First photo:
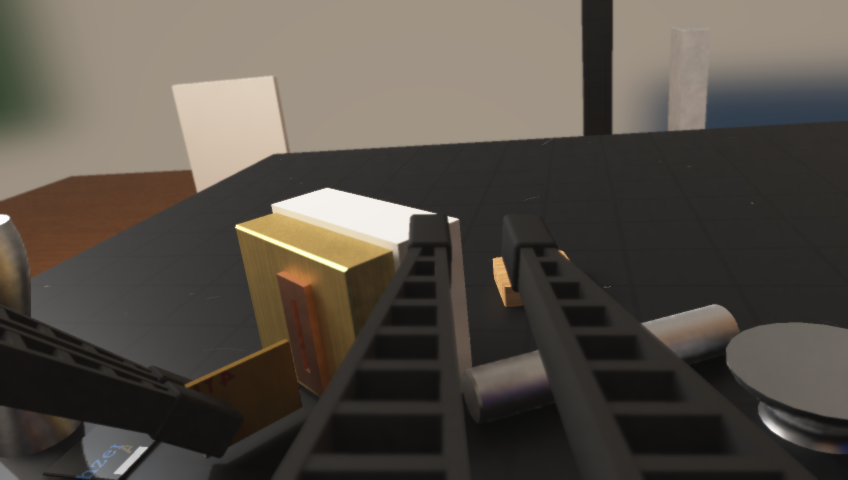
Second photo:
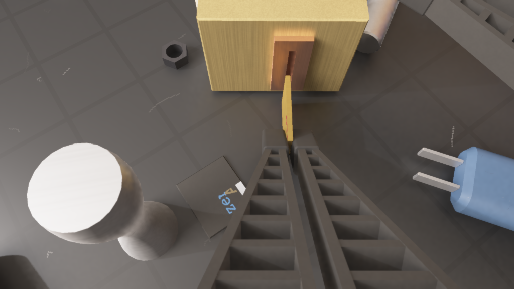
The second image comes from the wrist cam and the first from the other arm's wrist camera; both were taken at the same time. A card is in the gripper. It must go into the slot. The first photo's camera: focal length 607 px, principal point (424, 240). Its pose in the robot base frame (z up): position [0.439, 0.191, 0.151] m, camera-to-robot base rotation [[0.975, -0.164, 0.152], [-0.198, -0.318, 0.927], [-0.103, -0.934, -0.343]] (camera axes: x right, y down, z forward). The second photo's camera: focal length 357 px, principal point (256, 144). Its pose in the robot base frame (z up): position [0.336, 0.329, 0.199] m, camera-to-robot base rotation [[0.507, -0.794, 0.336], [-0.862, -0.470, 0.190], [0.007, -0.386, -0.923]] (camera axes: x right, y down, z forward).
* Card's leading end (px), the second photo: (285, 89)
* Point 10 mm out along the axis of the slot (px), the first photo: (271, 349)
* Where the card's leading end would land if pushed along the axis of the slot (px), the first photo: (305, 368)
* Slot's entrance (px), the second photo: (290, 68)
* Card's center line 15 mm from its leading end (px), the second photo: (286, 117)
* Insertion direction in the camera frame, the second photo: [0.00, -0.92, 0.39]
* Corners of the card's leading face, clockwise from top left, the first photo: (286, 338), (289, 340), (302, 406), (299, 404)
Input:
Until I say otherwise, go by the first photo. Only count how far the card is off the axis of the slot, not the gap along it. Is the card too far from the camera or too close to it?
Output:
Too far from the camera, by 7 mm.
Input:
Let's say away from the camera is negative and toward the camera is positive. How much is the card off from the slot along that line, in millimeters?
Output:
-7 mm
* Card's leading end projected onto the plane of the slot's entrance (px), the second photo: (285, 82)
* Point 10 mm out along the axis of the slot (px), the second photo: (290, 87)
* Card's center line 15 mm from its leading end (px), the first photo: (250, 395)
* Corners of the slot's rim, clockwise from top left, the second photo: (289, 51), (296, 51), (290, 83), (284, 83)
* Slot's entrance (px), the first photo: (300, 336)
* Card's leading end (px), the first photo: (294, 373)
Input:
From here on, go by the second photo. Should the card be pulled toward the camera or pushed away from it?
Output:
pulled
